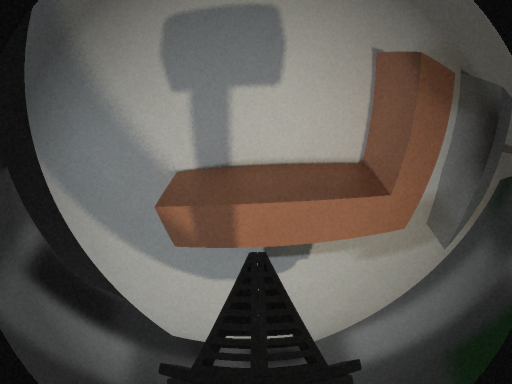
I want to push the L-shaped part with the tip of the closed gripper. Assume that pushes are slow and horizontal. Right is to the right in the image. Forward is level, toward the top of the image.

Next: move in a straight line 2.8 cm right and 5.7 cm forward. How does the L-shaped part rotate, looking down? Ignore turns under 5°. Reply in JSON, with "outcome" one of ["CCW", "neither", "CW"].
{"outcome": "neither"}

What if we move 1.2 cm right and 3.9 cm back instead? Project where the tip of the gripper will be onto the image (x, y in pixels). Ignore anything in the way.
[272, 285]

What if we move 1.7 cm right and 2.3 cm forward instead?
[290, 235]

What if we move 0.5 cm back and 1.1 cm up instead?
[257, 278]
